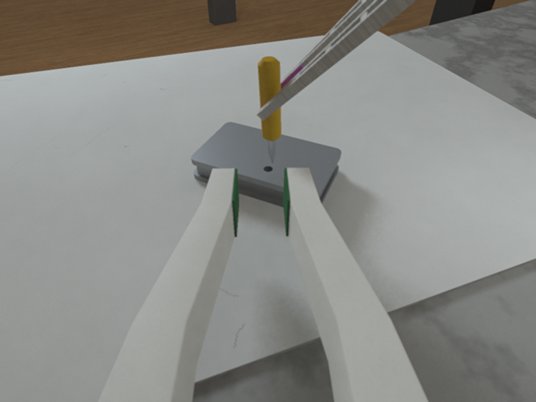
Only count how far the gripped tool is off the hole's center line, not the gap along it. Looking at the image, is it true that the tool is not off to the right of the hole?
No

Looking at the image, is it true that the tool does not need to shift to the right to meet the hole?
Yes

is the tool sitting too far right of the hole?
yes

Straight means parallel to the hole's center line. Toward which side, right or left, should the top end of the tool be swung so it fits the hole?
right
